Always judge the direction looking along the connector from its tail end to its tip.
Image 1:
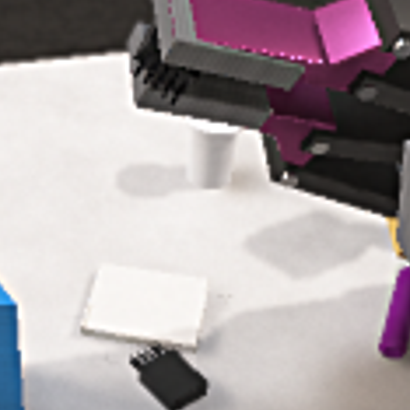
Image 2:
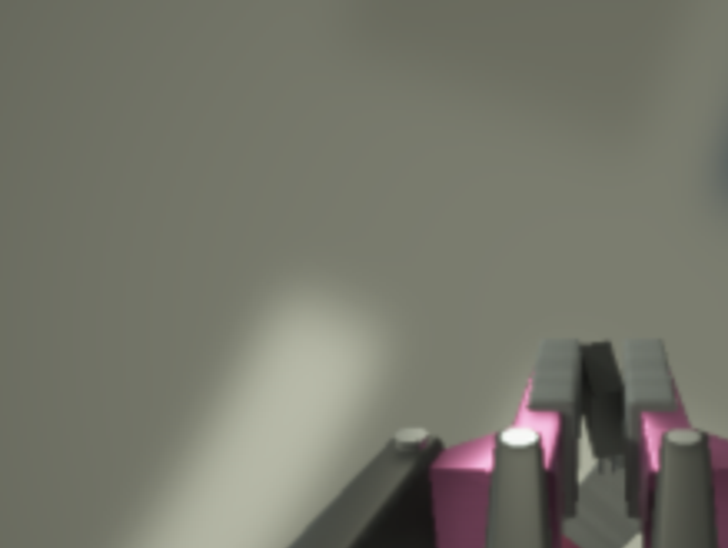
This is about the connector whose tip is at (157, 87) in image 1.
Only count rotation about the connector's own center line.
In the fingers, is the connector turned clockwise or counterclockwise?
Counterclockwise
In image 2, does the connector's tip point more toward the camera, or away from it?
Away
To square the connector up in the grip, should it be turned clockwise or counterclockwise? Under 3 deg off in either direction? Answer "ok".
Clockwise
